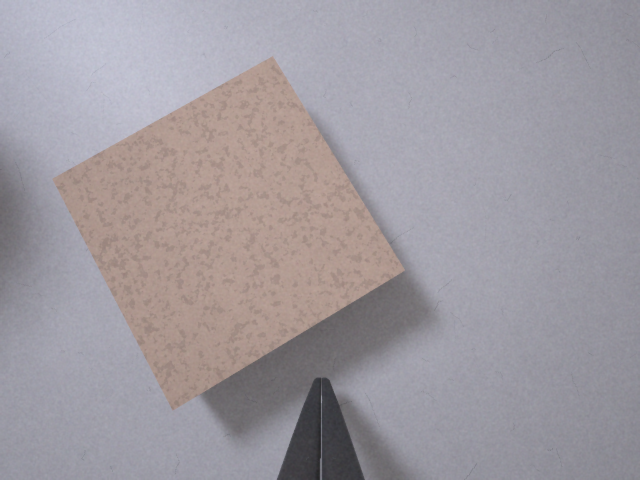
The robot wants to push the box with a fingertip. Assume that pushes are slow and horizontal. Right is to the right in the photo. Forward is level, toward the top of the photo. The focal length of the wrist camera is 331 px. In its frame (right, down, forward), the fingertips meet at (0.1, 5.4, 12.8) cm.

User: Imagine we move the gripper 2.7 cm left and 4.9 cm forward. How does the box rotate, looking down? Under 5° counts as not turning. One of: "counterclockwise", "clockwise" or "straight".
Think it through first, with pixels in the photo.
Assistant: The push goes from (321, 381) to (253, 255).
In the photo, it goes mostly up.
The center of mass is at (233, 227).
The push's line passes through the center of mass.
Pushing up, through the center of mass, slides it with almost no turn.
Answer: straight

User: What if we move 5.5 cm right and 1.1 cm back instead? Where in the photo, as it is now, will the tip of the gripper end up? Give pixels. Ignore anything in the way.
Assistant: (466, 411)

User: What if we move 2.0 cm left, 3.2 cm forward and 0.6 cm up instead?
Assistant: (268, 299)
